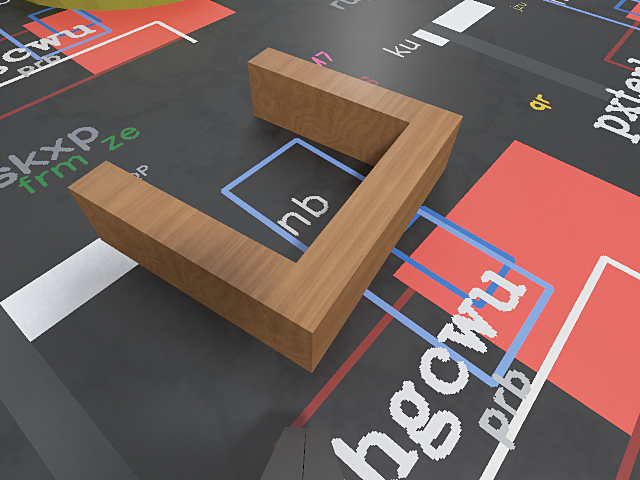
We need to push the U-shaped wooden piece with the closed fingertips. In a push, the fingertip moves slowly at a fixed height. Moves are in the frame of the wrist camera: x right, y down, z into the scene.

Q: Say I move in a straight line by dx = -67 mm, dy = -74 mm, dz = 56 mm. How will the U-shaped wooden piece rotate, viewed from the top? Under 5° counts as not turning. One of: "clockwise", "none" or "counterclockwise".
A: clockwise

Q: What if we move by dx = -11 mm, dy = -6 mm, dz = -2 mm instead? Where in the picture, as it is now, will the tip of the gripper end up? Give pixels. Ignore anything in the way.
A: (267, 420)

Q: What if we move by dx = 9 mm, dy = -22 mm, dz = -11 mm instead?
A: (340, 373)

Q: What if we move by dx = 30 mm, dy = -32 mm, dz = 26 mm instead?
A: (391, 312)

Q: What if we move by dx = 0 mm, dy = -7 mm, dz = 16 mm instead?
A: (307, 392)
